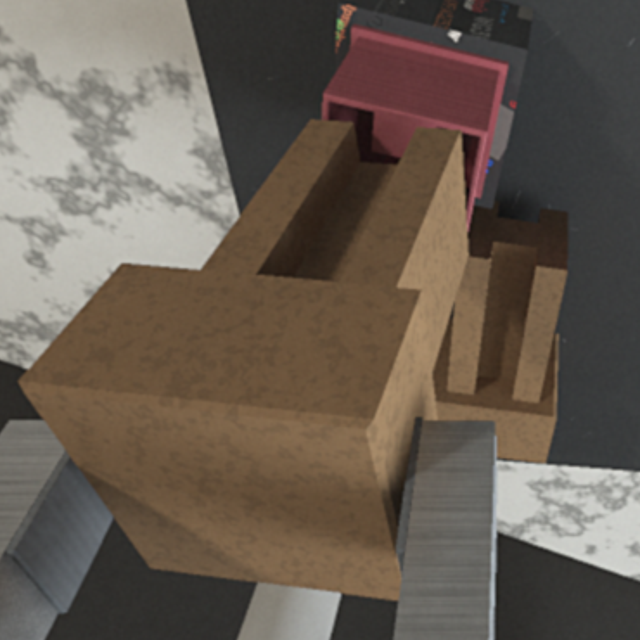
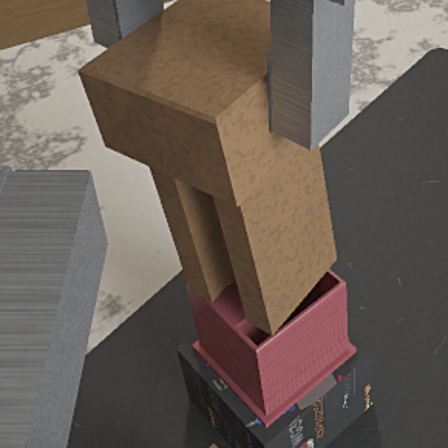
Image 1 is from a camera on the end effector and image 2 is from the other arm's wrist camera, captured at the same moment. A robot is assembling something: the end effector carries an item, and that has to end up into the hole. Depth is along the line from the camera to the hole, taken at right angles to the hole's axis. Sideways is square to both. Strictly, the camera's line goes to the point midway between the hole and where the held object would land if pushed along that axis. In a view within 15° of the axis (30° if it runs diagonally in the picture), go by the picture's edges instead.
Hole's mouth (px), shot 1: [397, 185]
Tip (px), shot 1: [394, 191]
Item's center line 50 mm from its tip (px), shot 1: [329, 325]
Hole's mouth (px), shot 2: [264, 280]
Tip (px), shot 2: [263, 274]
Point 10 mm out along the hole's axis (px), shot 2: [262, 261]
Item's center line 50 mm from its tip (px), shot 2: [236, 163]
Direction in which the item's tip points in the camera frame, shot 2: [0.14, 0.80, 0.59]
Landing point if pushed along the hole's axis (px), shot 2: [264, 280]
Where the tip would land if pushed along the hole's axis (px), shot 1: [396, 184]
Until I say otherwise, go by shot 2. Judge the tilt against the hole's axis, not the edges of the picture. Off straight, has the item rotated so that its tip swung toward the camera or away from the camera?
Toward the camera
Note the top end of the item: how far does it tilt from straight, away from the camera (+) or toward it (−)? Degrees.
2°
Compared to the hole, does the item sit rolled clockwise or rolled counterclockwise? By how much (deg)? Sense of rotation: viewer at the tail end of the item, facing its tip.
Counterclockwise, 12 deg
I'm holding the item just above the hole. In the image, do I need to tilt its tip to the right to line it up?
No
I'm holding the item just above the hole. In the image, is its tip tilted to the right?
Yes
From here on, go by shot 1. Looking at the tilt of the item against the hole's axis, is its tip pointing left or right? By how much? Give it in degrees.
Right, 4 deg
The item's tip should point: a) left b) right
a
